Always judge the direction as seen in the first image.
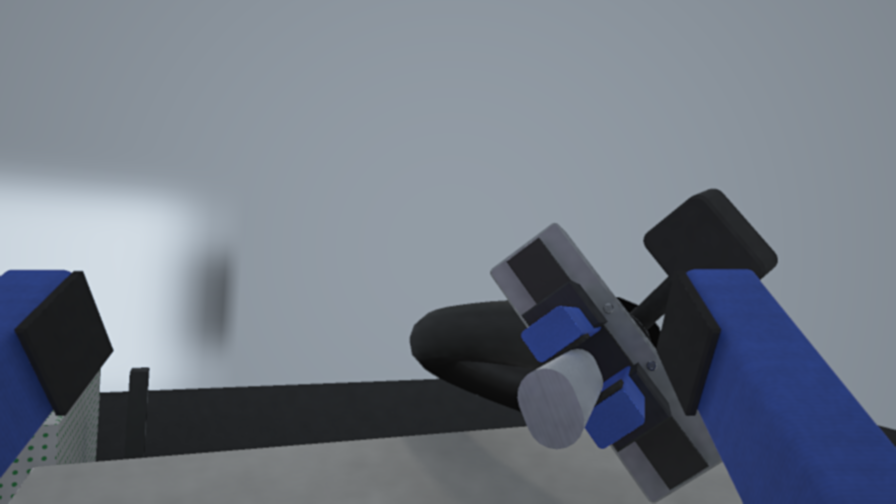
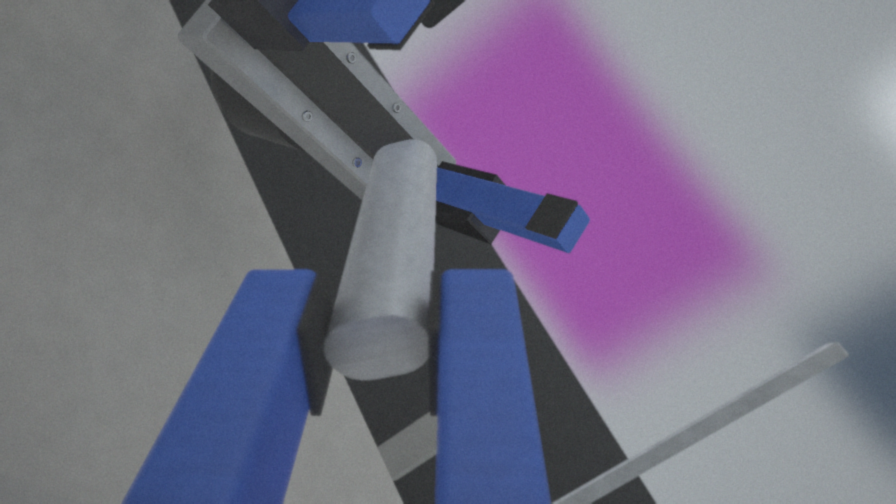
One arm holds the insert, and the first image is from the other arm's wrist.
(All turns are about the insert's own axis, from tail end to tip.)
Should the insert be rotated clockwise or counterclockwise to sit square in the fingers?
Counterclockwise
